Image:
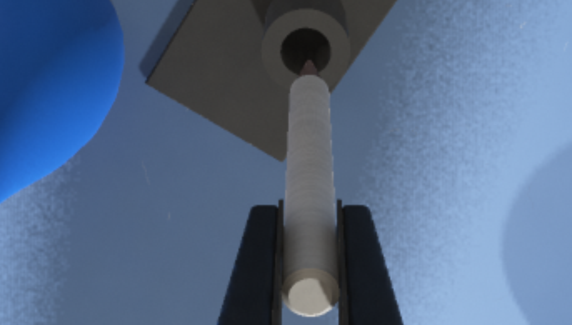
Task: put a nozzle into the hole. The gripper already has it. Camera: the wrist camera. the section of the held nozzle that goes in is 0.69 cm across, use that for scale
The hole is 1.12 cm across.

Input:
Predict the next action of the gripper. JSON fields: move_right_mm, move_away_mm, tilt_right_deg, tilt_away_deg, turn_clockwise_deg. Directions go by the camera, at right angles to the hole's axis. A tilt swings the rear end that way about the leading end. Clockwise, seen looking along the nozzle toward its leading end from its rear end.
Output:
{"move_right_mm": -0.7, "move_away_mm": 0.0, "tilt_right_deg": 0, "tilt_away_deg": 0, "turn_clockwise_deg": 0}
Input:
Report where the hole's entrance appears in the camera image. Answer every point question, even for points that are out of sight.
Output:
[305, 52]
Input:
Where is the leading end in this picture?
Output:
[309, 63]
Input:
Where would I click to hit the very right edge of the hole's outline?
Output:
[331, 52]
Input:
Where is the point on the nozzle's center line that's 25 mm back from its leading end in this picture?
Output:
[309, 108]
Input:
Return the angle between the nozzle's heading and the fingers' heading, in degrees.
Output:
1
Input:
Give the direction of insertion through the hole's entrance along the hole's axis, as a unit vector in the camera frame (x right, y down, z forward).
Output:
[0.00, -0.48, 0.88]
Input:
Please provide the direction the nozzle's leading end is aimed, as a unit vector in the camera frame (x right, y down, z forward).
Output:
[0.00, -0.47, 0.88]
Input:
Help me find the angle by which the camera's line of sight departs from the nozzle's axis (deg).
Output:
20
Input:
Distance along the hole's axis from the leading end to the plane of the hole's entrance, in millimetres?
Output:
6.8 mm
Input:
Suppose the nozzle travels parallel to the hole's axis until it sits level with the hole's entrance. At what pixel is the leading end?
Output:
[309, 52]
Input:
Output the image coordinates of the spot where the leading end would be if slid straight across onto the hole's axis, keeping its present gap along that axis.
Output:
[305, 62]
